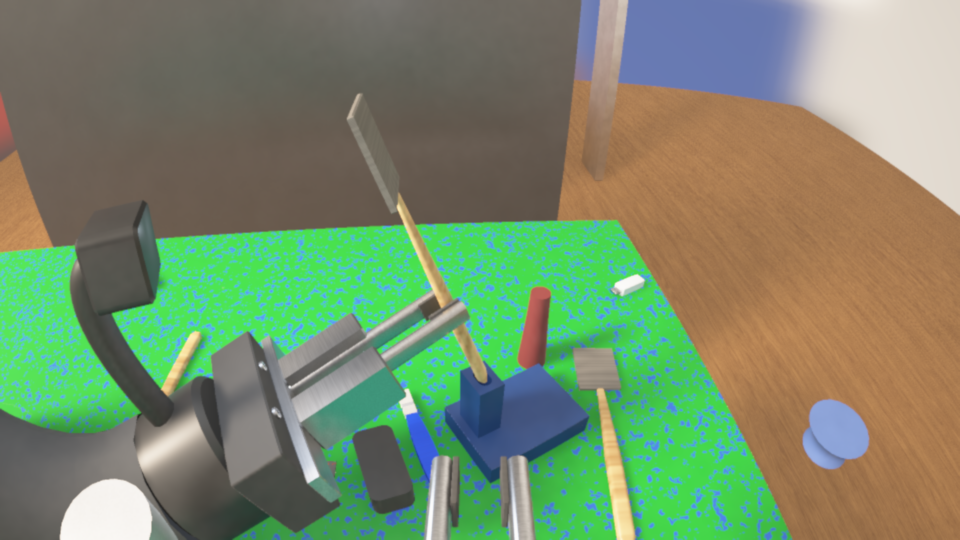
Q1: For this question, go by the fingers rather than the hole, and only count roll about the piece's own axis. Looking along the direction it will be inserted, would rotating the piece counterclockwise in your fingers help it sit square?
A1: Yes

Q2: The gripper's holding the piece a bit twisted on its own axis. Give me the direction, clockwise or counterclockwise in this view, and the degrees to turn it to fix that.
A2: Counterclockwise, 25°

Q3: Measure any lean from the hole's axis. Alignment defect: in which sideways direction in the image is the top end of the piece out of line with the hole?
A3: Left

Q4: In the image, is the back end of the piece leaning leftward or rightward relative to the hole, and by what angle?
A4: Leftward, 19°

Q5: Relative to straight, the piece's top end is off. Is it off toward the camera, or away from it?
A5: toward

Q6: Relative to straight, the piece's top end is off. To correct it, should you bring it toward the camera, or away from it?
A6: away

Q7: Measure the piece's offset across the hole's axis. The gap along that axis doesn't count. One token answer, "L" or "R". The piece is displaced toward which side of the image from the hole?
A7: R

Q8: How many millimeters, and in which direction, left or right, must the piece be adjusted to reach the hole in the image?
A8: 1 mm, left

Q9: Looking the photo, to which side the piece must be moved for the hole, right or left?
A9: Left

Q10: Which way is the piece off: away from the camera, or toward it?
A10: toward

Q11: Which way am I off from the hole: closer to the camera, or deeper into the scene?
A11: Closer to the camera.

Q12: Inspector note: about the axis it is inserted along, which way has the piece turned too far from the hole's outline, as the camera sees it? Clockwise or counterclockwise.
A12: clockwise
